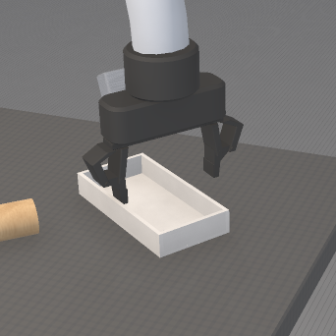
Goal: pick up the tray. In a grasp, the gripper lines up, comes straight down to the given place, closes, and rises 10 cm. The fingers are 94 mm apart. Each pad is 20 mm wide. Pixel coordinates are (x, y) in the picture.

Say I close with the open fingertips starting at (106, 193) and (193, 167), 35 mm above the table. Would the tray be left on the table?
Yes.
